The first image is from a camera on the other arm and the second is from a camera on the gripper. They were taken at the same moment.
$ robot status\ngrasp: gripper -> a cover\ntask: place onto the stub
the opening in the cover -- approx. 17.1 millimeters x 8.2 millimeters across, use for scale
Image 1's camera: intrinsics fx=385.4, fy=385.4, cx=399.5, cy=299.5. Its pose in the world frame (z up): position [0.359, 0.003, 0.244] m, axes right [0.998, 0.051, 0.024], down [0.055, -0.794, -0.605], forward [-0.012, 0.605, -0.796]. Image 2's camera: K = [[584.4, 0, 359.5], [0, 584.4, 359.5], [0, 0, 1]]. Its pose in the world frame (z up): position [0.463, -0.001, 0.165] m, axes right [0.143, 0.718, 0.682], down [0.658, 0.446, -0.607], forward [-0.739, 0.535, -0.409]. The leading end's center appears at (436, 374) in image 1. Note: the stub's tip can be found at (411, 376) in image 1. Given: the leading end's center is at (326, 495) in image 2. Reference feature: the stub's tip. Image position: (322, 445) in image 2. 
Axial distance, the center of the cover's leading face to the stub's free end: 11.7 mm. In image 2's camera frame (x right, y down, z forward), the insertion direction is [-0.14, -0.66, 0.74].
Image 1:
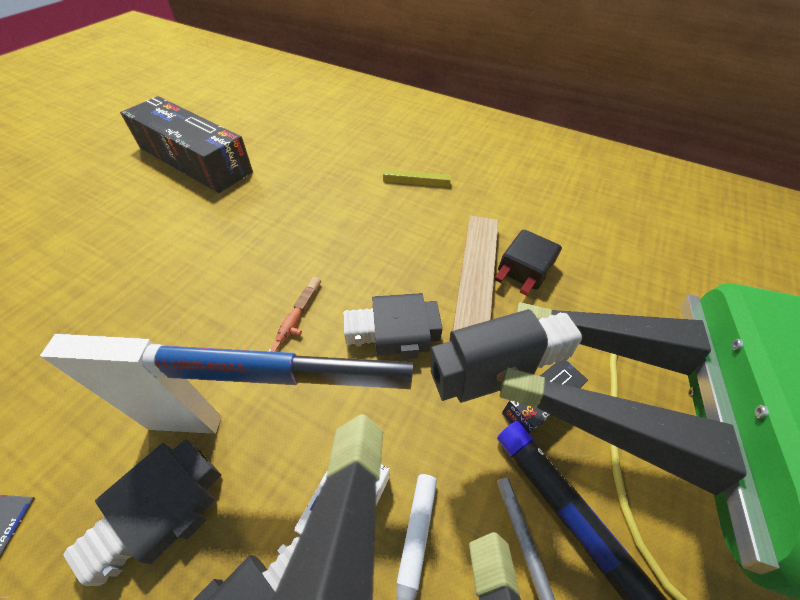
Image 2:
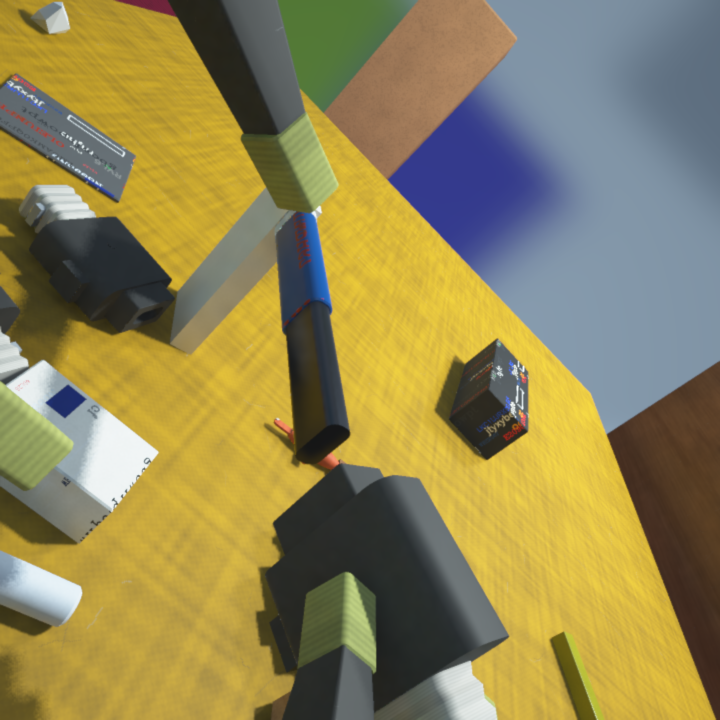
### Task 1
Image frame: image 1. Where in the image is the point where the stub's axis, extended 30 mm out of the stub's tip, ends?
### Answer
(477, 379)
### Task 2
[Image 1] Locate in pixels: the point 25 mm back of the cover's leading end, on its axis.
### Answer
(486, 359)
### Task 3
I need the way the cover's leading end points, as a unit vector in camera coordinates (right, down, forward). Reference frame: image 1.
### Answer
[-0.96, 0.26, -0.14]
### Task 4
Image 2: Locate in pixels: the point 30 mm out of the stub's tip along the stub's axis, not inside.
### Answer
(335, 549)
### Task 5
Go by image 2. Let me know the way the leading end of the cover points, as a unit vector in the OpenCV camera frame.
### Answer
[-0.42, -0.73, 0.54]
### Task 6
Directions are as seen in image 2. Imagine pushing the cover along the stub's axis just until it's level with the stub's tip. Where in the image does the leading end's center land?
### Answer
(321, 458)
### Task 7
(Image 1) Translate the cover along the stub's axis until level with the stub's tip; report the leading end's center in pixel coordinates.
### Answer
(411, 373)
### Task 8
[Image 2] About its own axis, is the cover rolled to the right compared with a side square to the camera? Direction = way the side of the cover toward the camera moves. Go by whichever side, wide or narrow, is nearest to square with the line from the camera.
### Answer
no
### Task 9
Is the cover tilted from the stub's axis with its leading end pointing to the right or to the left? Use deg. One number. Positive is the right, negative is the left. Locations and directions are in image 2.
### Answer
-17
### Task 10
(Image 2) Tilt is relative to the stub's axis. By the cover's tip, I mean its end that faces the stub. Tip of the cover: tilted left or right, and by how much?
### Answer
Left by 17°
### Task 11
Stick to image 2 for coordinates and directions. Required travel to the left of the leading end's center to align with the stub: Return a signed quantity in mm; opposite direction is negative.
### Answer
-0.6
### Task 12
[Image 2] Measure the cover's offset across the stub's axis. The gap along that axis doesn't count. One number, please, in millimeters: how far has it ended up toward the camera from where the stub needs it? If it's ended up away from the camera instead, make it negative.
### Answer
-5.4 mm
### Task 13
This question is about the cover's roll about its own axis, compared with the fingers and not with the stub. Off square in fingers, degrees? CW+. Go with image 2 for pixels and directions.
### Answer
-10°
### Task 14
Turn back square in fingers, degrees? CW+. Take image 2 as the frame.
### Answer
+10°
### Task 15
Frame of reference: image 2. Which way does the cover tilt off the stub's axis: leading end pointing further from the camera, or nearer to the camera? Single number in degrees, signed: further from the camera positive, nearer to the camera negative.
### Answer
-11
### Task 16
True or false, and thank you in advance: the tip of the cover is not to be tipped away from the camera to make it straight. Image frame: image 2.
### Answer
False
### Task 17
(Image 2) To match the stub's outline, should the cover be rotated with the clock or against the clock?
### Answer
against
